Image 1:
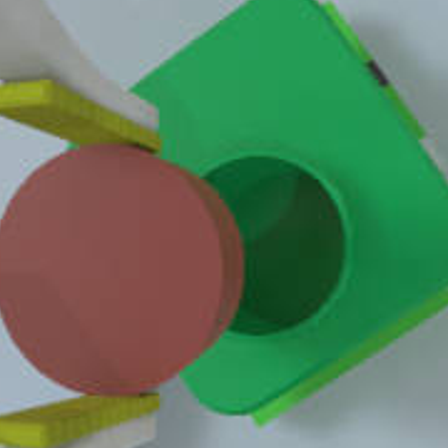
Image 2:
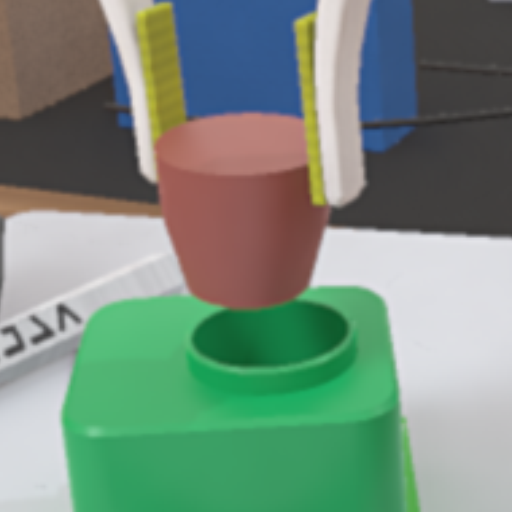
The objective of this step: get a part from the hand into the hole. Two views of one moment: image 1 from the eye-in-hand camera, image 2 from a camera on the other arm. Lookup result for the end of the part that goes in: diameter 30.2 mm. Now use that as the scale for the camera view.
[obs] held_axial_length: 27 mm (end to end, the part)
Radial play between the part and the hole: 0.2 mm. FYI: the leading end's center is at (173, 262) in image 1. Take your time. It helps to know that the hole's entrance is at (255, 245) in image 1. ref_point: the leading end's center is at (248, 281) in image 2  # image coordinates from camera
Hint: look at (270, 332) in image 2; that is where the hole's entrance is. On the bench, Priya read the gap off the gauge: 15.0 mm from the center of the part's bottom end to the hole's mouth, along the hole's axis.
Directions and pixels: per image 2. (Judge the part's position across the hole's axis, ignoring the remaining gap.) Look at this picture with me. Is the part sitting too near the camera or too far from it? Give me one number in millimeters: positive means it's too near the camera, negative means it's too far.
+9.3 mm
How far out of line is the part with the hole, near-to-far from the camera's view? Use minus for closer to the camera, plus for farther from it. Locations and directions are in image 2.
-9.3 mm
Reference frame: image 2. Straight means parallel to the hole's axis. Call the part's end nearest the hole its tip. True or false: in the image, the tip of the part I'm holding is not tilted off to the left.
False
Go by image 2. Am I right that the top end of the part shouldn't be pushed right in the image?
Yes
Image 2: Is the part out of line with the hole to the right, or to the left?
left
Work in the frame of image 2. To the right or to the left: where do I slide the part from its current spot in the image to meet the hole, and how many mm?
To the right, 3.2 mm
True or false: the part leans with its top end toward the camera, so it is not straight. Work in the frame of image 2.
True
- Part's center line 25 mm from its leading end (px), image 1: (107, 270)
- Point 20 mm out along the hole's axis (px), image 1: (221, 241)
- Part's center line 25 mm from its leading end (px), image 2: (243, 153)
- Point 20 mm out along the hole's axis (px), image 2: (262, 235)
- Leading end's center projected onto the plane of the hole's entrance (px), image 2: (255, 354)
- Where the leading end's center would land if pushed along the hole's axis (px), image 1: (202, 263)
